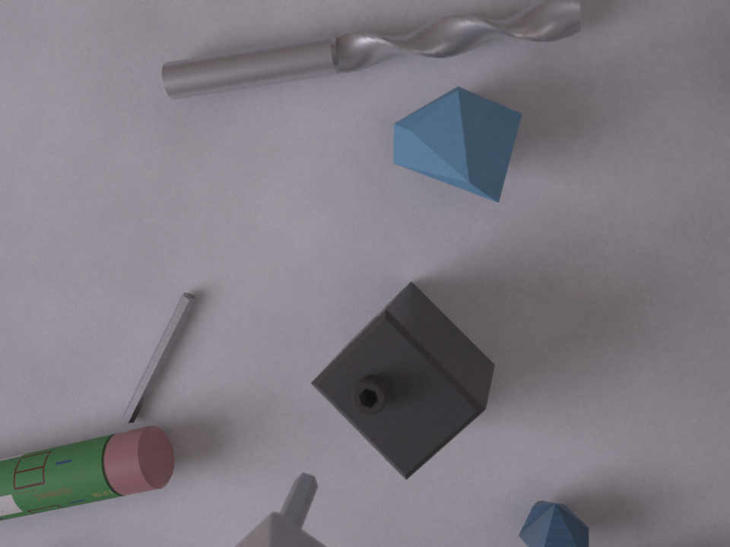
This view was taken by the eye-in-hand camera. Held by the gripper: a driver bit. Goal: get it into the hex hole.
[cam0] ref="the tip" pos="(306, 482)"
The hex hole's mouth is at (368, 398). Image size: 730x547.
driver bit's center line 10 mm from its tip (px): (291, 518)
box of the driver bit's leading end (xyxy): [295, 472, 318, 492]
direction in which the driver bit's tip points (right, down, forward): [0.14, -0.24, 0.96]
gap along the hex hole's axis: 41.1 mm
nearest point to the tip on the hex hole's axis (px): (310, 486)
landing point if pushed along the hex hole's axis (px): (365, 395)

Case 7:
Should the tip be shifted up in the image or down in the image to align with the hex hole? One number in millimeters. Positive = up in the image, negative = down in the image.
-0.6

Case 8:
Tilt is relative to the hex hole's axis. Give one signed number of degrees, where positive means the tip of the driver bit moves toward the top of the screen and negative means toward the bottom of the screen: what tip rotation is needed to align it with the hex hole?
-4

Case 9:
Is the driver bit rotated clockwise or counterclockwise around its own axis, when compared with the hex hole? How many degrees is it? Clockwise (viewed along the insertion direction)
0°
